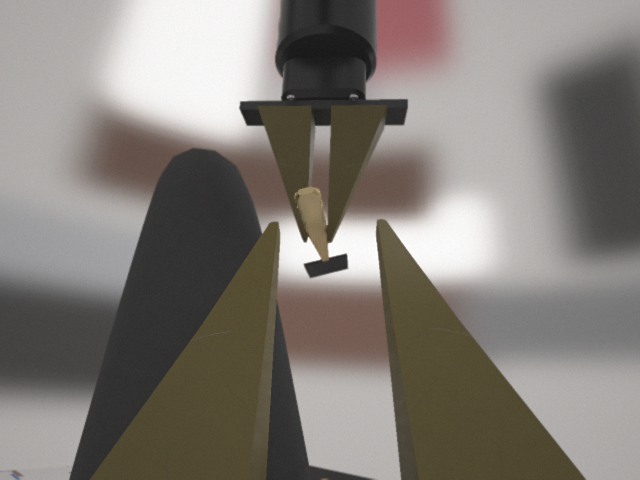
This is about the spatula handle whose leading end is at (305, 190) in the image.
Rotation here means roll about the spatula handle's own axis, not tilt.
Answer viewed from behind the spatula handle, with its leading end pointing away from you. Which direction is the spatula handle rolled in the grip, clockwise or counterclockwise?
Clockwise
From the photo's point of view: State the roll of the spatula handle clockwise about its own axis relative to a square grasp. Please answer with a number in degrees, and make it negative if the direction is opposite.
-16
